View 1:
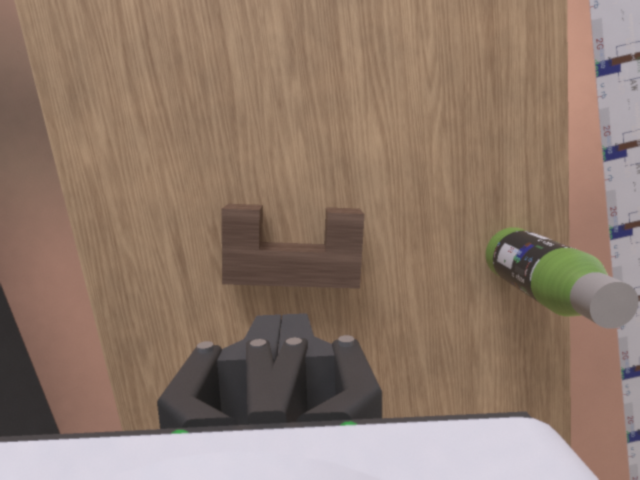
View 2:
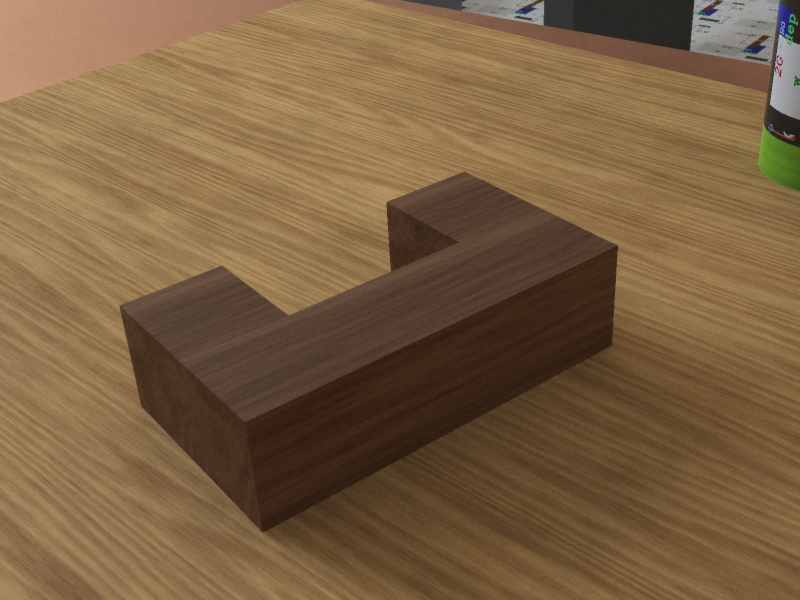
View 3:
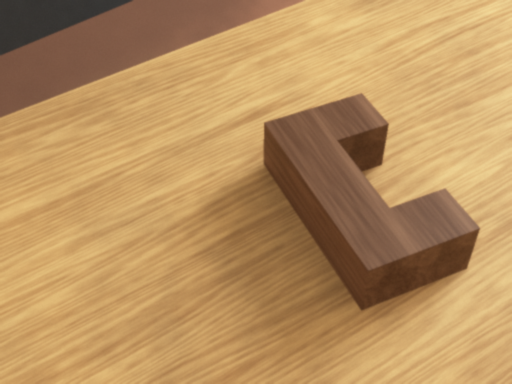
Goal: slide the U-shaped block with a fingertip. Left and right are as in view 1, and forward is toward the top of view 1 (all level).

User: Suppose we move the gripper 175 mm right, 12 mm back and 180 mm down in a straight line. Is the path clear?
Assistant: No.
